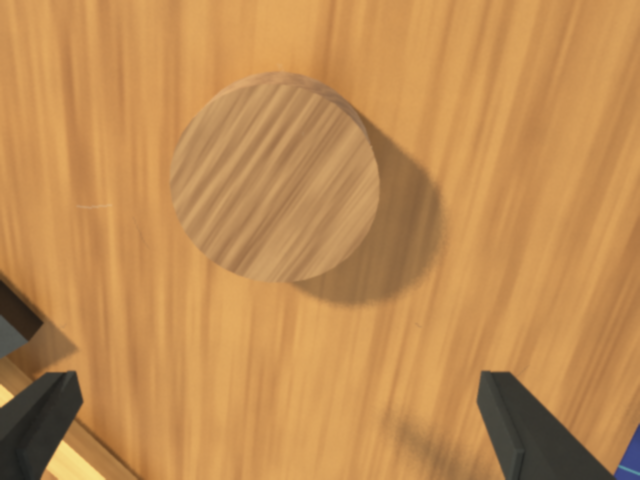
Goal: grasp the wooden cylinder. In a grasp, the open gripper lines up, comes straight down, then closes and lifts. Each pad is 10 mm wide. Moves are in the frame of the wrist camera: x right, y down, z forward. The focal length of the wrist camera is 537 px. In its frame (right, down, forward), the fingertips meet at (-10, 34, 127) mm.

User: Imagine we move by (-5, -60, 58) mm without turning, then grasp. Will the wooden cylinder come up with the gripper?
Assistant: Yes.

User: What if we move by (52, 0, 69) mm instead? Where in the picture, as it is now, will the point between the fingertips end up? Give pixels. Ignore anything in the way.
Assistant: (436, 334)

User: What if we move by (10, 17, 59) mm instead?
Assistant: (320, 389)

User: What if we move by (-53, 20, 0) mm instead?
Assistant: (53, 470)

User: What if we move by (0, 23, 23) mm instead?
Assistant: (285, 447)
